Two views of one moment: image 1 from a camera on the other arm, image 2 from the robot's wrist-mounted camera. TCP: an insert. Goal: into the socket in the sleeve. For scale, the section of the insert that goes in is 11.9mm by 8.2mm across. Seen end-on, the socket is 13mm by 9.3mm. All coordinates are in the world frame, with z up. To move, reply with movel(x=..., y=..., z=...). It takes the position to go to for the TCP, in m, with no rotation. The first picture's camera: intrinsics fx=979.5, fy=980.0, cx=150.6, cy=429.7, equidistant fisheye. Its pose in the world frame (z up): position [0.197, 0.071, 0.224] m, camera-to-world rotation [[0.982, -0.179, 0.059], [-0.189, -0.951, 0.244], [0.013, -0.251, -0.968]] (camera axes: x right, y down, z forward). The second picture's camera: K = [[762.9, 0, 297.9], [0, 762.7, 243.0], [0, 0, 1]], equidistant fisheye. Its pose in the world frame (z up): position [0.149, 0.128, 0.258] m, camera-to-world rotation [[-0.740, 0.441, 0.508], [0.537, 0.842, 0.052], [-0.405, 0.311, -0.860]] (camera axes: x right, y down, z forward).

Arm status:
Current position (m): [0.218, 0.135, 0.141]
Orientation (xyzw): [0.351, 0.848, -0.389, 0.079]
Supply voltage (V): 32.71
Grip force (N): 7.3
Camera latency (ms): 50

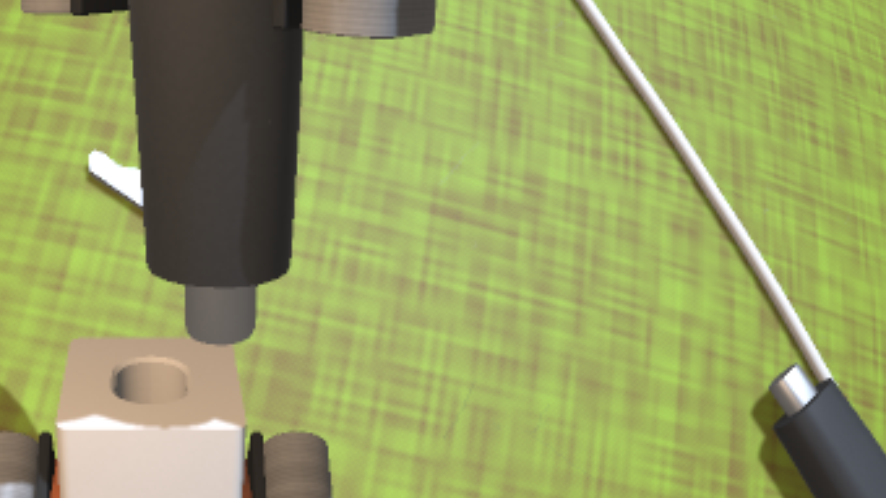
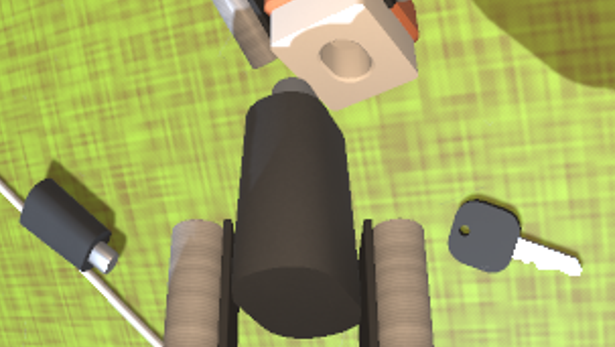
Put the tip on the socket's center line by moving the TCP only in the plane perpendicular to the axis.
movel(x=0.211, y=0.141, z=0.136)
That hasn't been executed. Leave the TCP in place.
movel(x=0.218, y=0.135, z=0.141)
